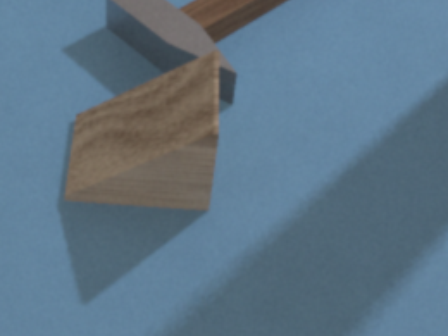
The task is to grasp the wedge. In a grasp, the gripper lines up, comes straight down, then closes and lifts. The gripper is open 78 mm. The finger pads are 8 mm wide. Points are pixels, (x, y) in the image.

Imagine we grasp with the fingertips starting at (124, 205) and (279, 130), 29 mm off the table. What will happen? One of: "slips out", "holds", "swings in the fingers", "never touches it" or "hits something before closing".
slips out
